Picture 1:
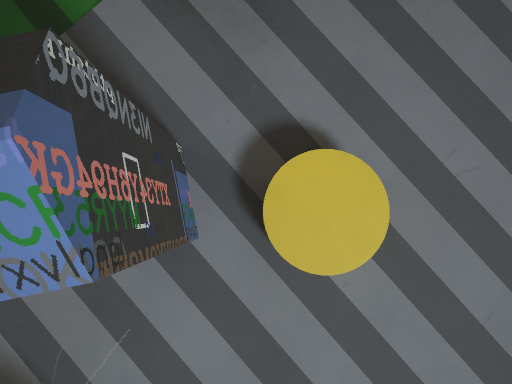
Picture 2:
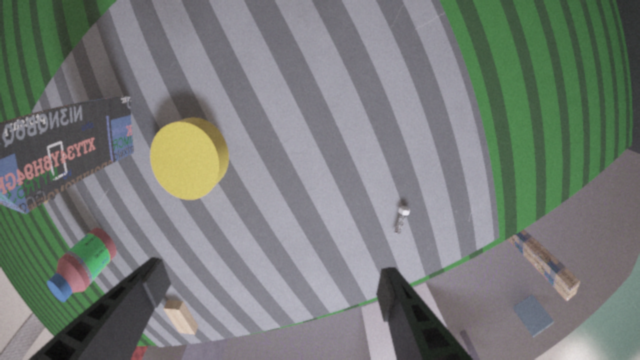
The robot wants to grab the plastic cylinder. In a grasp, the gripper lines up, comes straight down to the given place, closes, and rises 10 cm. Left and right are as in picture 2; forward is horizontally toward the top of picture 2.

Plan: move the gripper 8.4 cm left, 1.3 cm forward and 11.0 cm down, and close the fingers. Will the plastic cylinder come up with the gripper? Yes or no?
Yes

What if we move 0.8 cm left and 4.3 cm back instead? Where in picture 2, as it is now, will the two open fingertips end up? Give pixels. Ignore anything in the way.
(181, 331) and (349, 344)
